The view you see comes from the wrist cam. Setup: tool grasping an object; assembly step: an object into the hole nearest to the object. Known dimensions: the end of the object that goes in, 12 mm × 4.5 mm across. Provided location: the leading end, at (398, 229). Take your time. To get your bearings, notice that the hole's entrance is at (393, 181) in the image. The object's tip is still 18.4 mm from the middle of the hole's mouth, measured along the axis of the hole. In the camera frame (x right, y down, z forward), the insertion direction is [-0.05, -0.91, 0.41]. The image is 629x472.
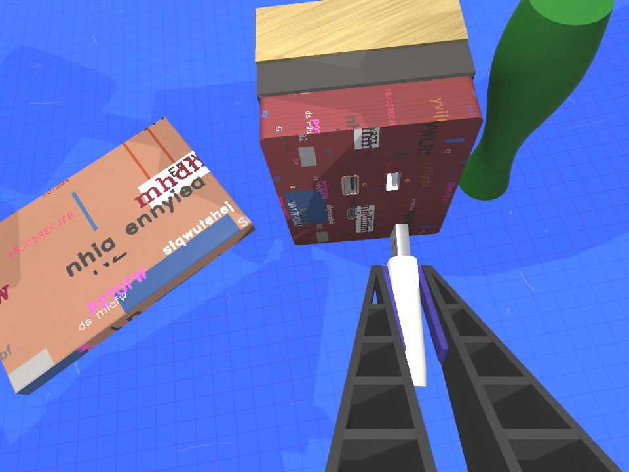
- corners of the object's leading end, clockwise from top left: (395, 223), (408, 223), (401, 235), (389, 235)
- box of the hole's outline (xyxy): [385, 172, 401, 190]
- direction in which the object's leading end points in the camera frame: [0.00, -0.94, 0.35]
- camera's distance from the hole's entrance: 17.1 cm
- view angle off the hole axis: 60.1 degrees
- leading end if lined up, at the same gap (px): (399, 226)
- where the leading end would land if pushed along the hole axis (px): (392, 185)

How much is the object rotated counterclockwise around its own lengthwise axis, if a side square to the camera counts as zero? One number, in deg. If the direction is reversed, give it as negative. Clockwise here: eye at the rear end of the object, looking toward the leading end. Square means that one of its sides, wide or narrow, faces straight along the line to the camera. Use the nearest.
-11.4

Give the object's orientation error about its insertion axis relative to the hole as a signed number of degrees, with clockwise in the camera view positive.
5.1°

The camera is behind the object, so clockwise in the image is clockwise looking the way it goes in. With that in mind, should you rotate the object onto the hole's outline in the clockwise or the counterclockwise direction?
Rotate it in the counterclockwise direction.

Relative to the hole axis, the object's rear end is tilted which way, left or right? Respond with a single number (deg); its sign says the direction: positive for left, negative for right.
3.7

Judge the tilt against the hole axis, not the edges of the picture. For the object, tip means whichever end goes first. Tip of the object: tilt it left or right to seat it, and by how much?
Left by 3.7°

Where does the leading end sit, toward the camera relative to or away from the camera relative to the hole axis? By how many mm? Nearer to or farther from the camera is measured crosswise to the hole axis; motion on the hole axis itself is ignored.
away, 3.0 mm

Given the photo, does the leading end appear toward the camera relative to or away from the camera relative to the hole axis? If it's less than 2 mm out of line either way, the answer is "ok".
away
